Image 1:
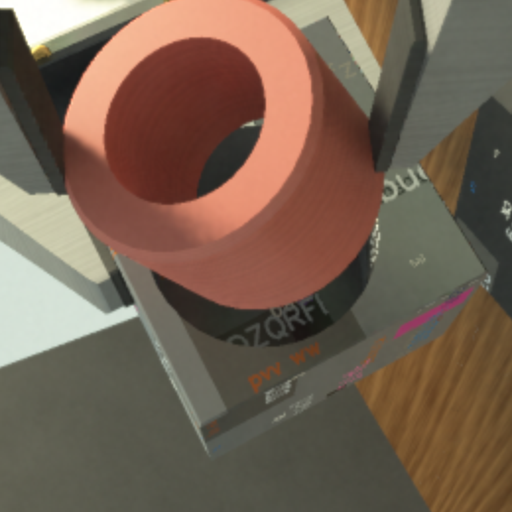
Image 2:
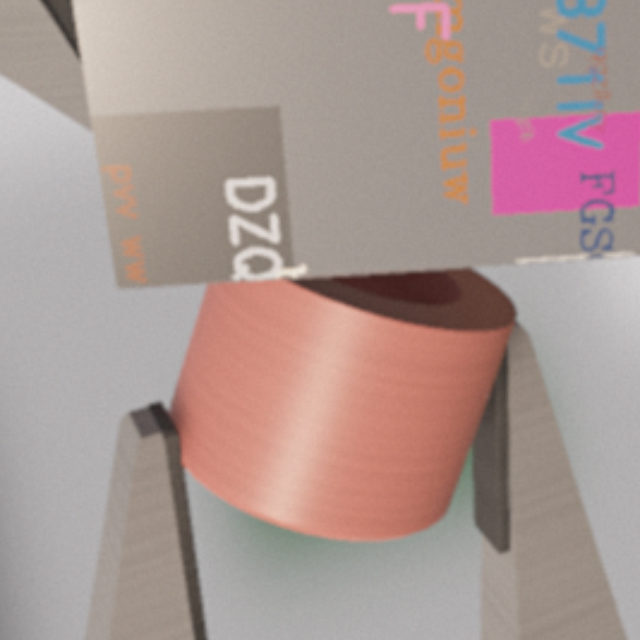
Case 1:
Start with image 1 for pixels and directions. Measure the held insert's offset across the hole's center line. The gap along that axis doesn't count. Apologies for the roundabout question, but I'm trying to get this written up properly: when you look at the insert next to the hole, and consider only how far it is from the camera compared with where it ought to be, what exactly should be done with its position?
Move it closer to the camera

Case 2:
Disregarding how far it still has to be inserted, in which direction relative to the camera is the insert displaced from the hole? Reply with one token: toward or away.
away

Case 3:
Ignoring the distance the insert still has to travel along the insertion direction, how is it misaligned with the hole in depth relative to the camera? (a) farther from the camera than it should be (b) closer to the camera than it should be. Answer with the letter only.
a

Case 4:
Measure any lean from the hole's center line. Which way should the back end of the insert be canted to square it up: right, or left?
It should be canted right.

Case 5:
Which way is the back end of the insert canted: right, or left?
It's canted left.

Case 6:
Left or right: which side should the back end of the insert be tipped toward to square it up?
Right

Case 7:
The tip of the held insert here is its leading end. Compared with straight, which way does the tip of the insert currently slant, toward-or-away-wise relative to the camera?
Away from the camera
